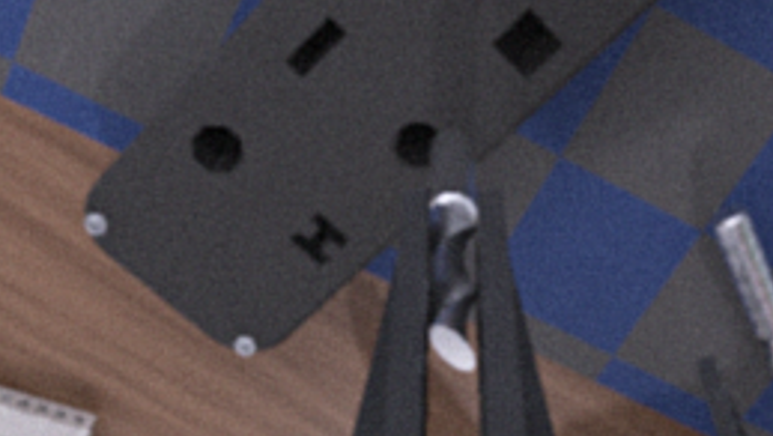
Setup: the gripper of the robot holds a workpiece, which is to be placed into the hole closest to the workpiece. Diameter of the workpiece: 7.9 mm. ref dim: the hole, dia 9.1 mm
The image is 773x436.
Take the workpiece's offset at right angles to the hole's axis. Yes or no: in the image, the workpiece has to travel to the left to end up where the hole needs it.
Yes
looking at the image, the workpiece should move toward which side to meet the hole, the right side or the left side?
the left side
